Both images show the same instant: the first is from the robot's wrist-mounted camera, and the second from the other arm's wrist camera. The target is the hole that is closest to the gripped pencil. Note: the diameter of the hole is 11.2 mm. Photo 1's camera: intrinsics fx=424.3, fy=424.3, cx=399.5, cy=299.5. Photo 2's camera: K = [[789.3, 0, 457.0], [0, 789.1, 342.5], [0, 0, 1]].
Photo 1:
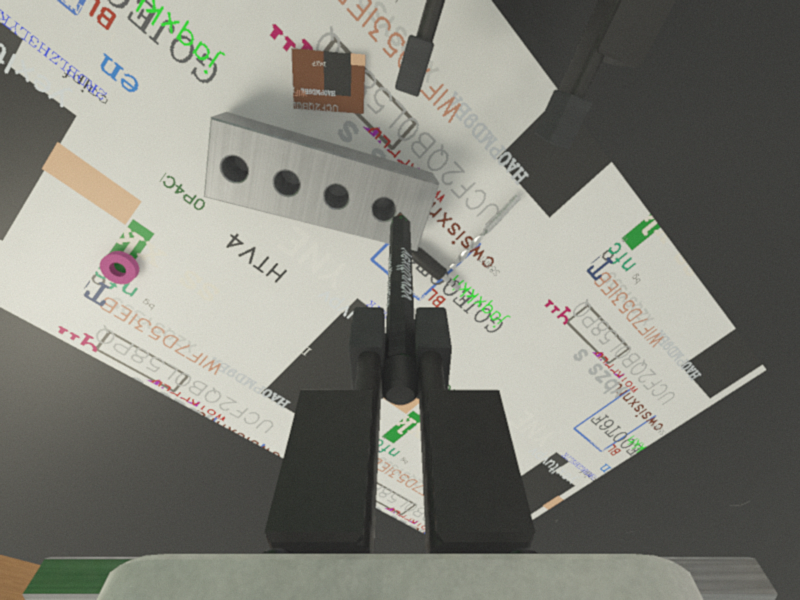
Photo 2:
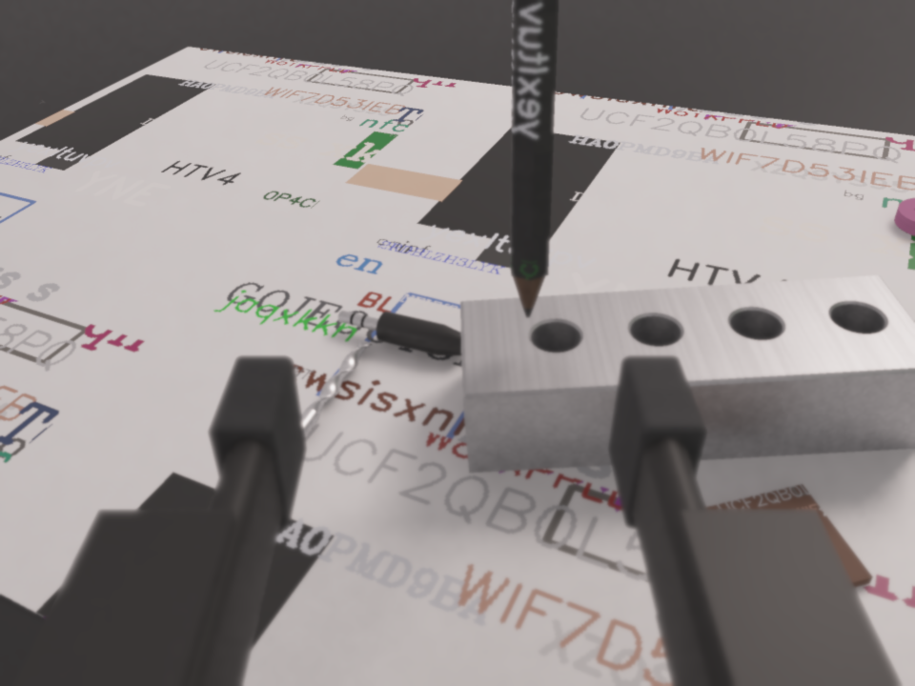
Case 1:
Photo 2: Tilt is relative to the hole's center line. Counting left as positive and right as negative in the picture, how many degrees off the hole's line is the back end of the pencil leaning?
-2°

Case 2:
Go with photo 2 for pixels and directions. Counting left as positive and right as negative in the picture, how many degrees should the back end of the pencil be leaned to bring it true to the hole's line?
2°

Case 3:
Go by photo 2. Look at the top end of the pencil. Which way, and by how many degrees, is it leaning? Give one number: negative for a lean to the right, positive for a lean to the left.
-2°

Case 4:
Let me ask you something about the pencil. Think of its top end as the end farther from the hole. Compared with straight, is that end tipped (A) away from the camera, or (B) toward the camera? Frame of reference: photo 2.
A

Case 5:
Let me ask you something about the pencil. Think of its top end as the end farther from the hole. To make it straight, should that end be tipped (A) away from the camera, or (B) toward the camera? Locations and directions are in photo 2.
B

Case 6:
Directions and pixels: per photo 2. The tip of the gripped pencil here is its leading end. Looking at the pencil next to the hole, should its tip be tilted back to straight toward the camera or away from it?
Its tip should be tilted back away from the camera.

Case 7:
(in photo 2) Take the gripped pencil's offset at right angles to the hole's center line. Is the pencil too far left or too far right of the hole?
left

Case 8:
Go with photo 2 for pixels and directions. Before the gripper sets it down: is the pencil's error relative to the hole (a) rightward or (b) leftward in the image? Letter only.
b

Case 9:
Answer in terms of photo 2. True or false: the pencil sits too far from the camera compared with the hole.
False

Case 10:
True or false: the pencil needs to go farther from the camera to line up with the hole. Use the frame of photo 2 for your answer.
True
